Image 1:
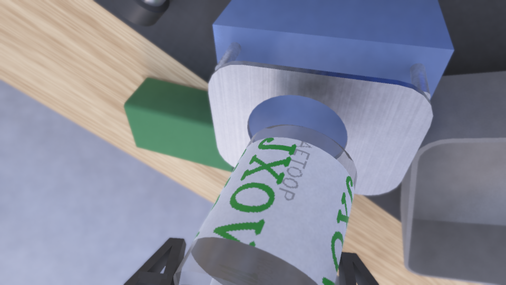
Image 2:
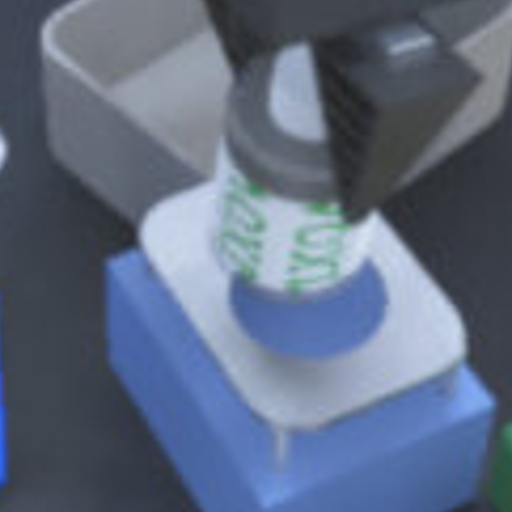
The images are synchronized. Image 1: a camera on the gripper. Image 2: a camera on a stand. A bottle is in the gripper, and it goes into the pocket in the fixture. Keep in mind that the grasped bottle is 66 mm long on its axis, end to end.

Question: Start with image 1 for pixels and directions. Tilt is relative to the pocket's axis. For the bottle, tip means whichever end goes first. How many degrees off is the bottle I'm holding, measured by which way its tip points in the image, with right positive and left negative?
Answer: 7°

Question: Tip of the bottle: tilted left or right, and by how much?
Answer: Right by 7°

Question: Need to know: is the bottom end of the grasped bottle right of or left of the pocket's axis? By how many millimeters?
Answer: Right, 4 mm

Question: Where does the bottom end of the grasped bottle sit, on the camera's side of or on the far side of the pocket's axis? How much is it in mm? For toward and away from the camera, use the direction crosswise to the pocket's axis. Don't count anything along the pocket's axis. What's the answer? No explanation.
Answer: Camera's side, 5 mm

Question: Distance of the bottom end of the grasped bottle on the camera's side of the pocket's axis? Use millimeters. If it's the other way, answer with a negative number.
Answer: 5

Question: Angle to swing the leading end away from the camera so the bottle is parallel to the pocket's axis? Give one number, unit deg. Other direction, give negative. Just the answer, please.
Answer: 1

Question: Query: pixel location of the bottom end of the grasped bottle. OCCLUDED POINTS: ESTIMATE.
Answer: (300, 163)

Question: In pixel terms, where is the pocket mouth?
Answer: (295, 135)

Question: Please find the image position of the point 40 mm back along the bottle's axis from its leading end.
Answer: (259, 269)

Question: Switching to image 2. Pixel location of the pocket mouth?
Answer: (308, 295)

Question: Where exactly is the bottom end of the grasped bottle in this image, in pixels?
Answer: (286, 242)

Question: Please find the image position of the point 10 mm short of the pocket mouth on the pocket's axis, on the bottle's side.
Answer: (310, 269)

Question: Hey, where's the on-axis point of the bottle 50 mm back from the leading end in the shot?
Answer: (310, 116)

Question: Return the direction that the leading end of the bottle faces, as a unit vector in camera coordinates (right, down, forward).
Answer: [-0.07, 0.62, 0.78]

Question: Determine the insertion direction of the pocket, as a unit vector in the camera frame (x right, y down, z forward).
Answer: [-0.01, 0.70, 0.72]

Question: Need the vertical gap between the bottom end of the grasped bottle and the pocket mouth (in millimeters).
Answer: 18 mm

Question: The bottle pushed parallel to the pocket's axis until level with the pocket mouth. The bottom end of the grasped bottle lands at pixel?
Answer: (282, 288)

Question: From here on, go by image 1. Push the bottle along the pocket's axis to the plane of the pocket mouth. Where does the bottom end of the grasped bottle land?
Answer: (308, 129)
